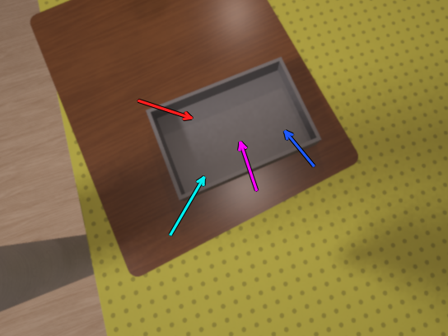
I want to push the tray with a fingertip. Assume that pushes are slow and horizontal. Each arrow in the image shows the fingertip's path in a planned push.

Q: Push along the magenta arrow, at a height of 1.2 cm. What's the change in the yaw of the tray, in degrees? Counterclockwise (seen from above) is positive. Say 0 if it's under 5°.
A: 0
